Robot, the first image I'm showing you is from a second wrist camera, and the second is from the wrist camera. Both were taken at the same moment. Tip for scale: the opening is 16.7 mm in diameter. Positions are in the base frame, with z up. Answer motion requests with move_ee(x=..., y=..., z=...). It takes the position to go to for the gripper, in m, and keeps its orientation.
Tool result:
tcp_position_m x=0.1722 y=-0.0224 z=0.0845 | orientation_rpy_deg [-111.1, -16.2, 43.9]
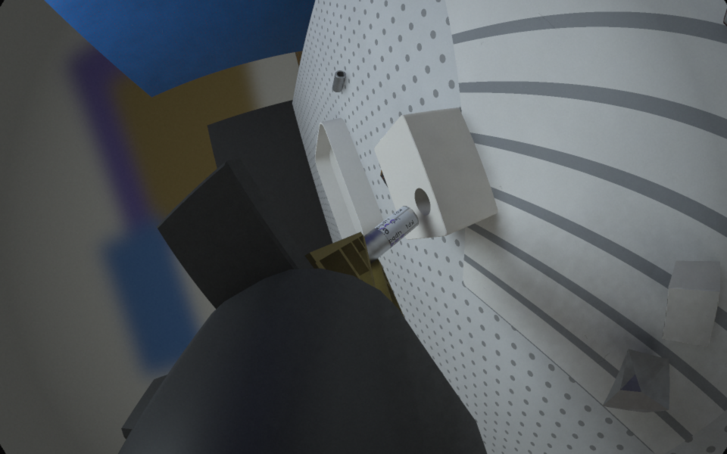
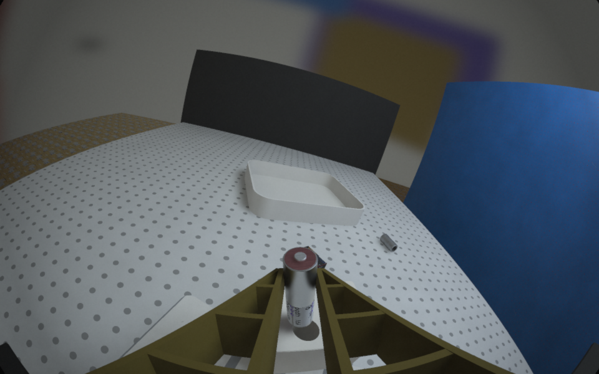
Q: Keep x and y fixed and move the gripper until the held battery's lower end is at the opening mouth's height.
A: move_ee(x=0.1722, y=-0.0224, z=0.0762)
